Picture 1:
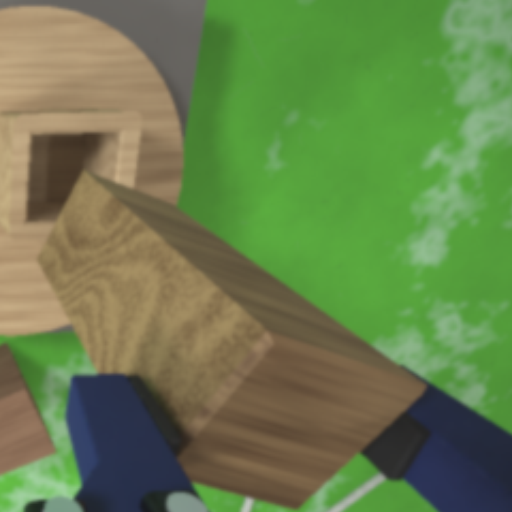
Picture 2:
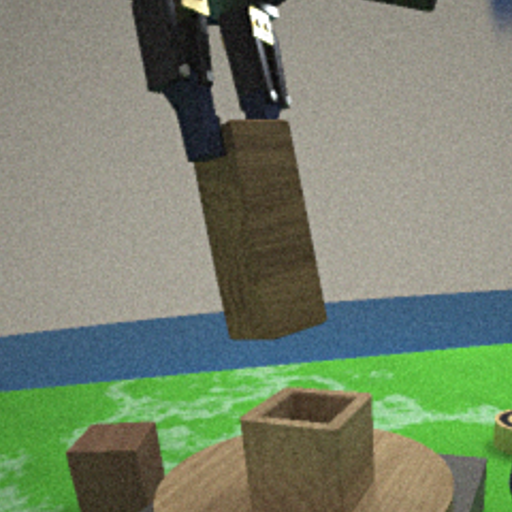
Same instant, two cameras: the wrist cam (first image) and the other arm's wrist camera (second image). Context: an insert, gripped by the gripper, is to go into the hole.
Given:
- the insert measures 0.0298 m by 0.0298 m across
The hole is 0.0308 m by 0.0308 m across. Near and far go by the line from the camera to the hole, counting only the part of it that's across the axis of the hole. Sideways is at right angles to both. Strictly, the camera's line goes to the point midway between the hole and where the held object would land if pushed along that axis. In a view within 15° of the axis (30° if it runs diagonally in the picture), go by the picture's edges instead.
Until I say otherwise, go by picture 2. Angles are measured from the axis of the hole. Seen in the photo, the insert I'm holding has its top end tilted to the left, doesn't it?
Yes

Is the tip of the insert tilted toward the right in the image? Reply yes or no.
yes

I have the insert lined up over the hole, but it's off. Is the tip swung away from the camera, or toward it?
Toward the camera.

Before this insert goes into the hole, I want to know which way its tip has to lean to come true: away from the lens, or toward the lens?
Away from the lens

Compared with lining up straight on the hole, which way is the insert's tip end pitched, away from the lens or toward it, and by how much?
Toward the lens, 4°

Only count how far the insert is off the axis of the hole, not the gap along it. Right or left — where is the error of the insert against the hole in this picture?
Left

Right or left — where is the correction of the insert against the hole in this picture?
Right

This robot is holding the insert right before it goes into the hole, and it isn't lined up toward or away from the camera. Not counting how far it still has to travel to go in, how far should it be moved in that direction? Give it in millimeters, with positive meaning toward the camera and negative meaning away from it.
+5.4 mm

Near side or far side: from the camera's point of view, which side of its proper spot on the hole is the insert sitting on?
Far side
